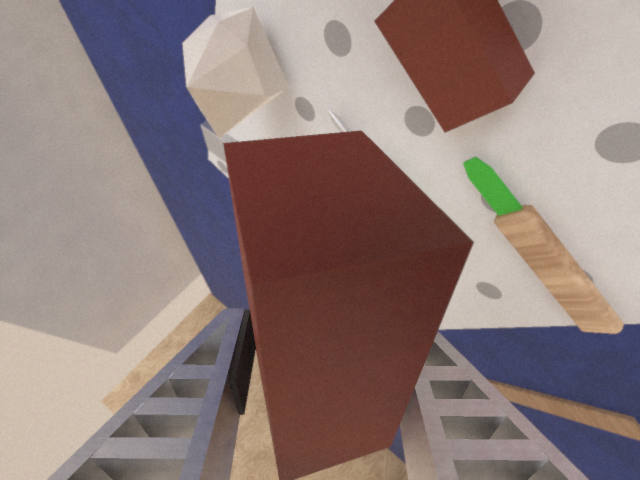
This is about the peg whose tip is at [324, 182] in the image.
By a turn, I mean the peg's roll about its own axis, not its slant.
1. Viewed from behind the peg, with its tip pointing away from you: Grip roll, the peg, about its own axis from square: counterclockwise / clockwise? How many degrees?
17° clockwise
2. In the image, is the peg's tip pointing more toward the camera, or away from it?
toward
